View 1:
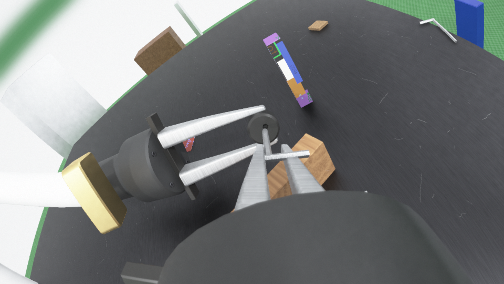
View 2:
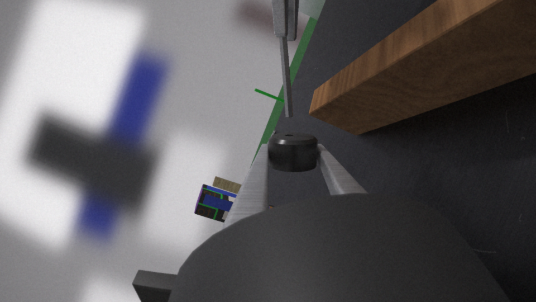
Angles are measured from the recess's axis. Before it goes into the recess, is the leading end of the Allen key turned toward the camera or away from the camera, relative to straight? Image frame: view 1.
away

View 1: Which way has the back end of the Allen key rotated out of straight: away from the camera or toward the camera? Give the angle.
Toward the camera, 5°

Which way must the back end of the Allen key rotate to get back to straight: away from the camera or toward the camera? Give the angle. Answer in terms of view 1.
Away from the camera, 5°
